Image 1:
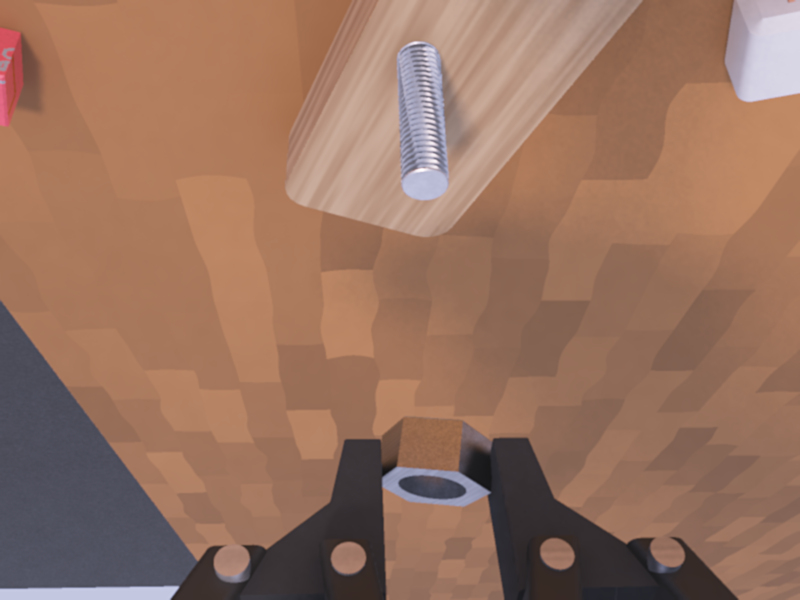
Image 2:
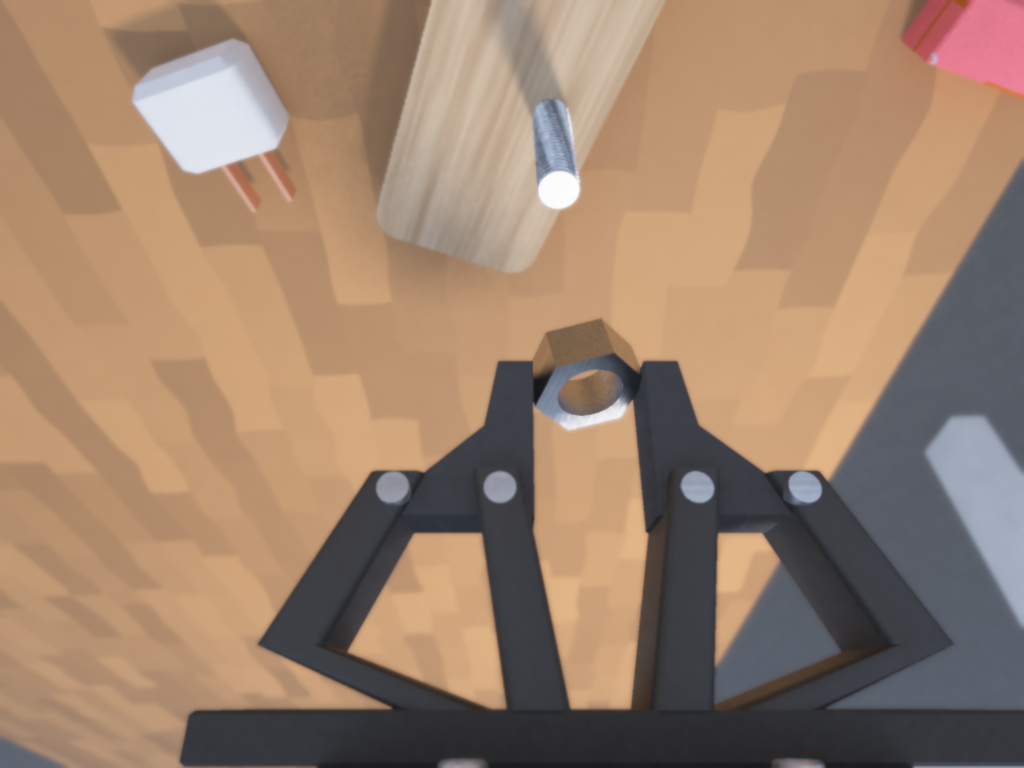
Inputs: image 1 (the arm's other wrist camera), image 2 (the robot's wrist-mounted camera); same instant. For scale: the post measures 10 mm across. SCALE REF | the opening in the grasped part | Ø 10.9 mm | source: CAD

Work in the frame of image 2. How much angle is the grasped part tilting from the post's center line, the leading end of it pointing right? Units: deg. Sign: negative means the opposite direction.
-9

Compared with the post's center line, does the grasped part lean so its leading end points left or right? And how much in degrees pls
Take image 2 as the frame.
Left, 9°

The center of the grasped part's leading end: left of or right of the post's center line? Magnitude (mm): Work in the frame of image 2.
0 mm
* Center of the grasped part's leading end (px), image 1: (437, 437)
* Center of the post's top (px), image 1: (425, 185)
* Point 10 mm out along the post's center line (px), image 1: (427, 224)
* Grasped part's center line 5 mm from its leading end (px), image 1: (434, 466)
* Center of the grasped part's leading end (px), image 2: (578, 357)
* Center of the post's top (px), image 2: (558, 190)
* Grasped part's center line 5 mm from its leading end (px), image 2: (585, 378)
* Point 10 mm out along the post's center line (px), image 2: (561, 214)
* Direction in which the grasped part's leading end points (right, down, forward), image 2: [-0.16, -0.72, 0.67]
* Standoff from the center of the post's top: 54 mm
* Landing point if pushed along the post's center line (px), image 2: (559, 191)
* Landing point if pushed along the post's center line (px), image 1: (424, 184)

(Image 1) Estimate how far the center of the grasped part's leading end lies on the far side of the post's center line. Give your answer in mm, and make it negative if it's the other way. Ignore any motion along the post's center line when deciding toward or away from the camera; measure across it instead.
0
